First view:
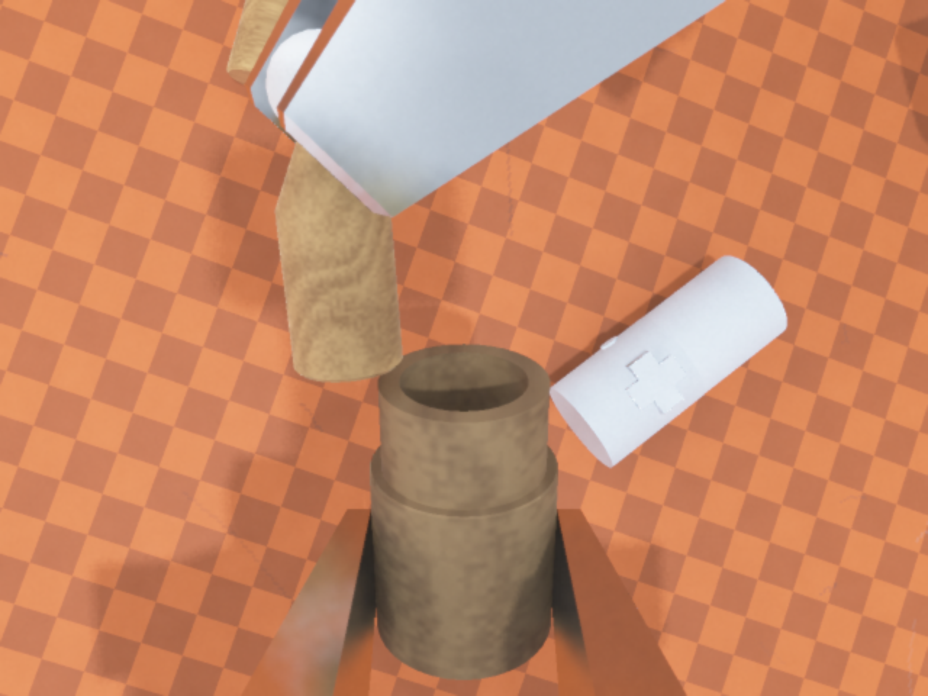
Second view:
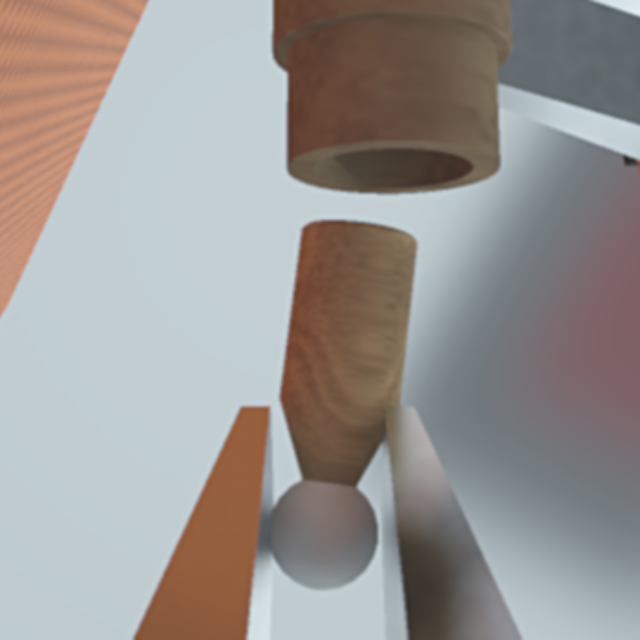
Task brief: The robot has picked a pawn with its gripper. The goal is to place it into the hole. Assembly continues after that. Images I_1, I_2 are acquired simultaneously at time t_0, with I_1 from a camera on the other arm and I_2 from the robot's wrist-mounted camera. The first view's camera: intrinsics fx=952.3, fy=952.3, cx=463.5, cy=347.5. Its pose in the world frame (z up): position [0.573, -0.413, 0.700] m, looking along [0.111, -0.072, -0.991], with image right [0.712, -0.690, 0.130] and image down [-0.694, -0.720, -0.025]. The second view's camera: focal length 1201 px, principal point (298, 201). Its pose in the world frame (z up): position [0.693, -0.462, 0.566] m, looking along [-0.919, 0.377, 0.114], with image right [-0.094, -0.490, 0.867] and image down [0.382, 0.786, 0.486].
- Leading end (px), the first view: (349, 364)
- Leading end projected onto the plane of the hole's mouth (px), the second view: (359, 200)
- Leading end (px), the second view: (360, 232)
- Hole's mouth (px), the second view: (392, 169)
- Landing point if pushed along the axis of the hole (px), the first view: (350, 391)
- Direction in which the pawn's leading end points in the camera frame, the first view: [0.06, 0.95, 0.32]
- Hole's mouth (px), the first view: (463, 380)
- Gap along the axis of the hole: 3.5 mm
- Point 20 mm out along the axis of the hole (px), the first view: (463, 220)
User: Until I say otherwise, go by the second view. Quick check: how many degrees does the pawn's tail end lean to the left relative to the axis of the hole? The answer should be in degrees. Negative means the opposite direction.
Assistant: +7
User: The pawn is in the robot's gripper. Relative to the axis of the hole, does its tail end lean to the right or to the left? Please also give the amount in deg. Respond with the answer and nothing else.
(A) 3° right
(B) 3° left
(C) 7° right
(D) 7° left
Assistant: D
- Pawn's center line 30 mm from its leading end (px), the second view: (325, 517)
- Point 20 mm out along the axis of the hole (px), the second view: (395, 376)
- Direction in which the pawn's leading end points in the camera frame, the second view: [0.13, -0.97, 0.22]
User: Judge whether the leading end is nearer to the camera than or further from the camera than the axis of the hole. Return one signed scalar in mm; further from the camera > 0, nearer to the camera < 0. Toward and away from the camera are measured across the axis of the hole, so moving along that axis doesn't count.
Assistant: +13.3
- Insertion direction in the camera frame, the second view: [0.00, -0.97, 0.23]
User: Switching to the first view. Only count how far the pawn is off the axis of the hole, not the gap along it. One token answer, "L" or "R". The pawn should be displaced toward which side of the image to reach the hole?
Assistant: R
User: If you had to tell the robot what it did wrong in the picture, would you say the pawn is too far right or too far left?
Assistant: I'd say it's too far left.
